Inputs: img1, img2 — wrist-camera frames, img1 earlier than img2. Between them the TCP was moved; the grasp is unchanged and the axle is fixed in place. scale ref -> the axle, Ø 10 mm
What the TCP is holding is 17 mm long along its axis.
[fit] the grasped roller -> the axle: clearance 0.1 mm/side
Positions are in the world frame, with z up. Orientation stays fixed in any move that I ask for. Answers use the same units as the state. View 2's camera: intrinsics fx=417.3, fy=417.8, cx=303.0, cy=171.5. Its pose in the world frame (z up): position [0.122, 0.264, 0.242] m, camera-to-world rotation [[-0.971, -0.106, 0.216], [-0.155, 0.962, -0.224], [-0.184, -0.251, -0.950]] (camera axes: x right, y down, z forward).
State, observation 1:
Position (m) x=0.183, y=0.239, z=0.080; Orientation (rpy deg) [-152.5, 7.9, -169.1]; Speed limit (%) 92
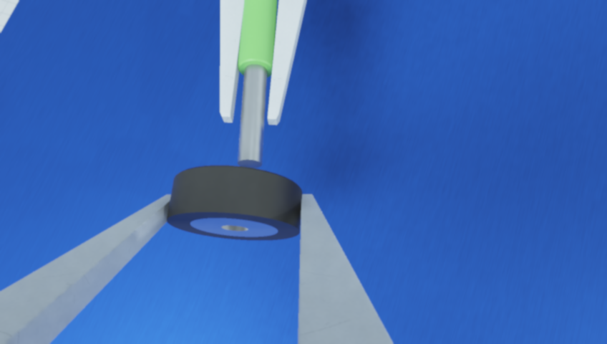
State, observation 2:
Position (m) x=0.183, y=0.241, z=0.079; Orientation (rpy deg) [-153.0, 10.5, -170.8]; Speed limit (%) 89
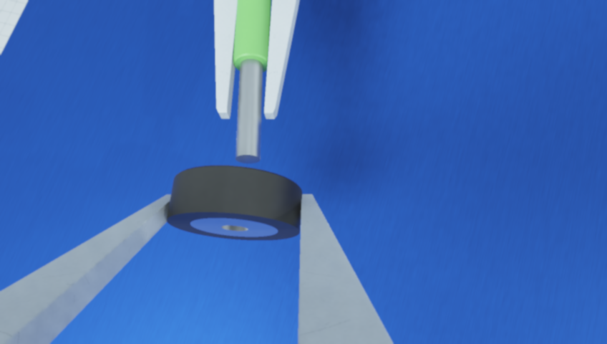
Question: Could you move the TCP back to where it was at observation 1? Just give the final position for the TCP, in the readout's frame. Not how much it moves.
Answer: x=0.183, y=0.239, z=0.080
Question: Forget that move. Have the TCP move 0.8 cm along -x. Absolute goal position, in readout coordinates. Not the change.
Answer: x=0.175, y=0.241, z=0.079
